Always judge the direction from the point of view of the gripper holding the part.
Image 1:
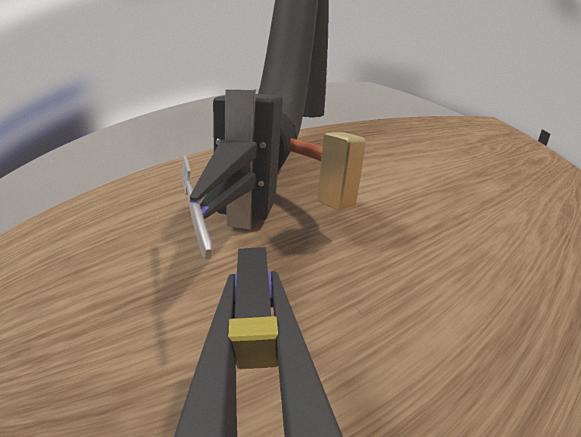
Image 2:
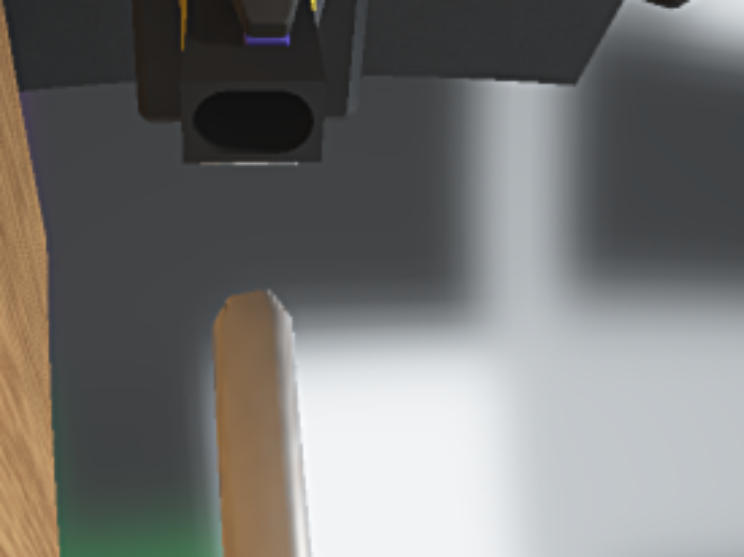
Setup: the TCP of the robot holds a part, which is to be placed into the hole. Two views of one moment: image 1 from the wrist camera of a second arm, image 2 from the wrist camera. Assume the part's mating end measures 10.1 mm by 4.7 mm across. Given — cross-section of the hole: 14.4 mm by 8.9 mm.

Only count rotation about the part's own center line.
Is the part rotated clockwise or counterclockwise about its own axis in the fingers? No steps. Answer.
counterclockwise
